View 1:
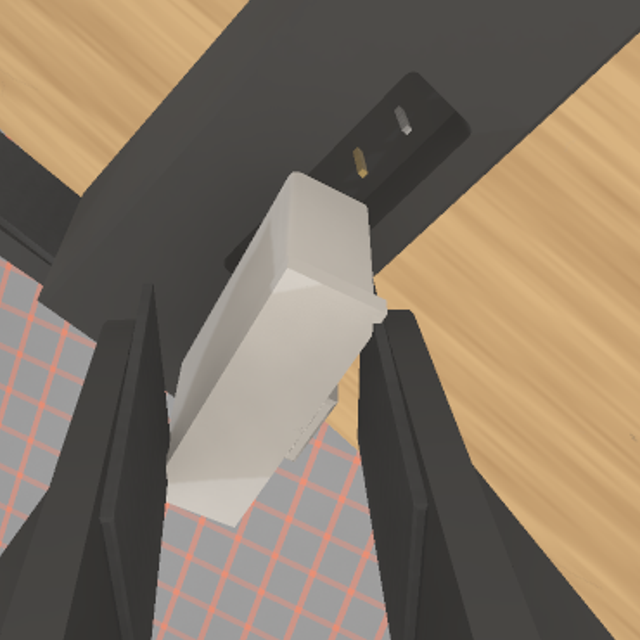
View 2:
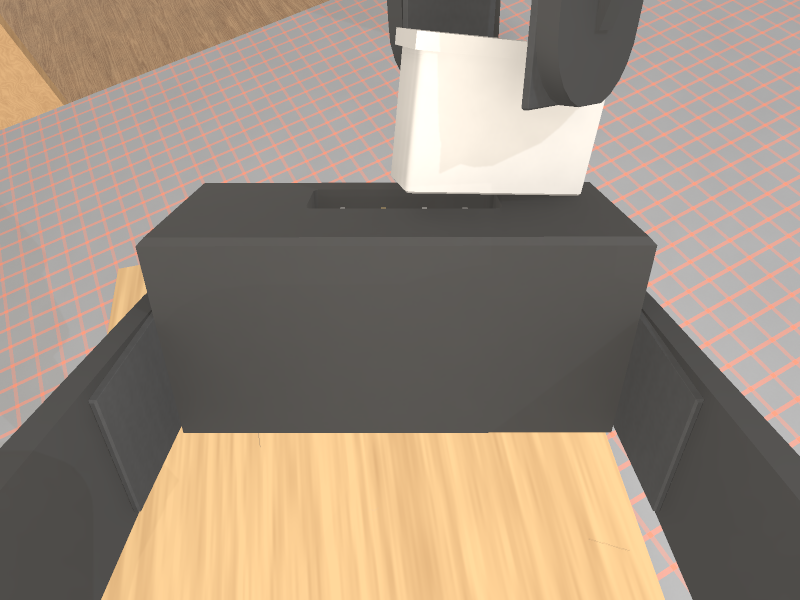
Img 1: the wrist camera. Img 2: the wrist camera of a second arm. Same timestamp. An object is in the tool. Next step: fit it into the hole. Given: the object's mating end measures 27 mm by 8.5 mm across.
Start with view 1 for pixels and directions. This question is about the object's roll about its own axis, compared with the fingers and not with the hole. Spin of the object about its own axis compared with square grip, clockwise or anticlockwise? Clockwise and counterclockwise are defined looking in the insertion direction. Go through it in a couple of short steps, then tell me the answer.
Across its leading end, its midline runs from (231, 274) to (305, 307)
Square in the fingers, that would run from (228, 290) to (310, 291)
So it's rolled about 28° clockwise
So: Clockwise
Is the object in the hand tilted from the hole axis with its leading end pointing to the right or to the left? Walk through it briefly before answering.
Leading end at (269, 291)
10 mm back along its center line: (263, 348)
If it were straight, that would be at (269, 341)
The difference has a component of 6.6 px to the left
At about 10.56 px/mm, that's 6.6 / 10.56 = 0.6 mm
Its rear end leans asin(0.6 / 10) = 3° that way, so its leading end points to the right
So: Right
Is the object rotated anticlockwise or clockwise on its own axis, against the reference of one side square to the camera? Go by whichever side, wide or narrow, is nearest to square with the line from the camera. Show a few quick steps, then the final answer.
Across its leading end, its midline runs from (231, 274) to (305, 307)
Square to the camera, that would run from (228, 287) to (309, 294)
So it's rolled about 22° clockwise
So: Clockwise
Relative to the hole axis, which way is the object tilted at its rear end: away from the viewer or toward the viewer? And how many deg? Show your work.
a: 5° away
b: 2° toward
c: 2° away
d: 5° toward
If it were straight, the object would be seen about 28° from end-on
It's seen about 33° from end-on
Its rear end leans 33 - 28 = 5° away from the viewer, so its leading end points toward the viewer
So: a
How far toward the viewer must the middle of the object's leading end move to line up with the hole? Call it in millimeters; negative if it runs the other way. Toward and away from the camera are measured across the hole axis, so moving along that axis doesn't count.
8.7
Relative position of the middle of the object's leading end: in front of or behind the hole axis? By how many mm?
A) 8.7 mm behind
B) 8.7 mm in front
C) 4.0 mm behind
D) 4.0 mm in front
A
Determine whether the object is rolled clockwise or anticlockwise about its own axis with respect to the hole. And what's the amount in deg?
16° anticlockwise
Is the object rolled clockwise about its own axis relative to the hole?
No
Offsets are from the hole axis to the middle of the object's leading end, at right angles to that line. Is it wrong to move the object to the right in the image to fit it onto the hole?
No
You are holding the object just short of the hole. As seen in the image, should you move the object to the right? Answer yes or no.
Yes
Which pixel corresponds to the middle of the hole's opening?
(342, 199)
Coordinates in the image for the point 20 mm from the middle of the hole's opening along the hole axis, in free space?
(360, 295)
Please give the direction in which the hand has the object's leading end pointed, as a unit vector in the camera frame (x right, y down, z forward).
[0.03, -0.60, 0.80]
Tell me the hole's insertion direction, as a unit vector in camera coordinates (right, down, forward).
[-0.03, -0.54, 0.84]
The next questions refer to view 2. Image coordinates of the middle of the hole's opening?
(403, 198)
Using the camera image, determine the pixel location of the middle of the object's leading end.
(486, 186)
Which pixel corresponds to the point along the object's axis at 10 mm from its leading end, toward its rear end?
(498, 114)
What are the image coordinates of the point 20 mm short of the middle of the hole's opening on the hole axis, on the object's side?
(404, 46)
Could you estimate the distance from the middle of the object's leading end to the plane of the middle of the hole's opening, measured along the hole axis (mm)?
1.5
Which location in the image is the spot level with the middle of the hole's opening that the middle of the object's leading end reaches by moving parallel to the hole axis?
(485, 196)
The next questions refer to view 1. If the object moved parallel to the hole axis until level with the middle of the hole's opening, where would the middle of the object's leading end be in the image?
(269, 284)
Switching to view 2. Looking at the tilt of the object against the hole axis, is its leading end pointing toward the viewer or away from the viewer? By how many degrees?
1° toward
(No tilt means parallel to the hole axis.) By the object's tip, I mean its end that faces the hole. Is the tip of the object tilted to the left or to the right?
The tip is tilted to the left.
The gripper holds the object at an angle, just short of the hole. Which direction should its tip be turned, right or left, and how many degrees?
Right, 6 degrees
